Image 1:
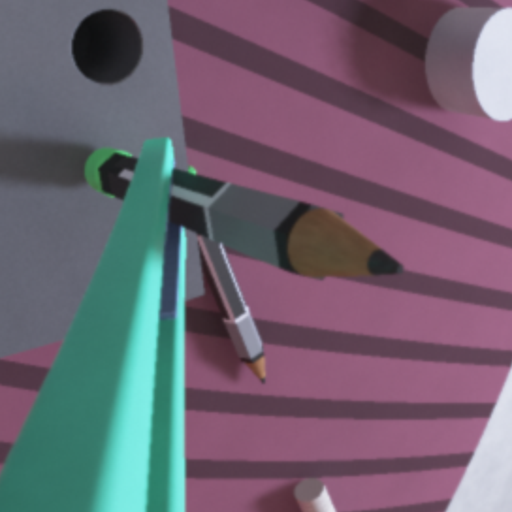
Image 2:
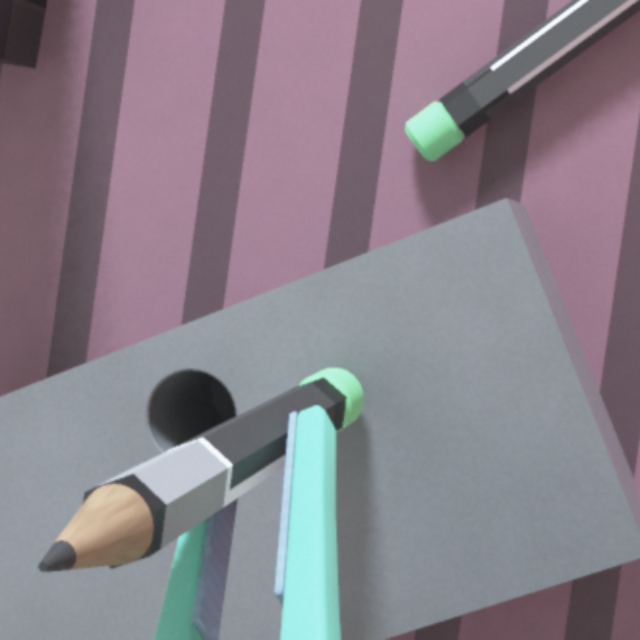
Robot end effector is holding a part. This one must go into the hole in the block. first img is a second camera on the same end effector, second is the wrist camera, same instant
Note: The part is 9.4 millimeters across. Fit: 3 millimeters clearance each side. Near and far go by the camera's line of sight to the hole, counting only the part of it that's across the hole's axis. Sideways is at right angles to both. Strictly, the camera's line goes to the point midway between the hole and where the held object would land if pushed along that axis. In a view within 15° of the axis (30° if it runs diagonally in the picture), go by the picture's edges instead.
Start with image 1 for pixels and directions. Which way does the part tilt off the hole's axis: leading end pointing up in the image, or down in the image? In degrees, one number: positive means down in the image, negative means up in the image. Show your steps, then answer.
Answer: Leading end at (104, 169)
50 mm back along its center line: (217, 209)
If it were straight, that would be at (223, 242)
The difference has a component of 29.1 px up in the image
At about 6.86 px/mm, that's 29.1 / 6.86 = 4.2 mm
Its tail end leans asin(4.2 / 50) = 5° that way, so its leading end points down in the image
Answer: 5
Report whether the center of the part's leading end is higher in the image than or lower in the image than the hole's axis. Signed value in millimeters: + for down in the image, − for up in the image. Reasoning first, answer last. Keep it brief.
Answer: Leading end at (104, 169), hole at (107, 46)
Gap along the axis ≈ 1.6 mm
Pushed straight in, it lands at (102, 168)
Its miss has a component of 114.8 px down in the image
Scale that way ≈ 4.82 px/mm
Offset = 114.8 / 4.82 = 23.8 mm
Answer: 23.8
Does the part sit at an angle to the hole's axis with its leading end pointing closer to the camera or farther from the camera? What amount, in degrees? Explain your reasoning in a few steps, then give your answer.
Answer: If it were straight, the part would be seen about 24° from end-on
It's seen about 20° from end-on
Its tail end leans 24 - 20 = 4° closer to the camera, so its leading end points farther from the camera
Answer: Farther, 4°
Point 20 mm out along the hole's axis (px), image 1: (145, 53)
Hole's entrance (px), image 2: (191, 417)
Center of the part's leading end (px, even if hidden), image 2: (337, 396)
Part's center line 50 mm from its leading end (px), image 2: (212, 468)
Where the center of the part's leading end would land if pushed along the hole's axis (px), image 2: (339, 395)
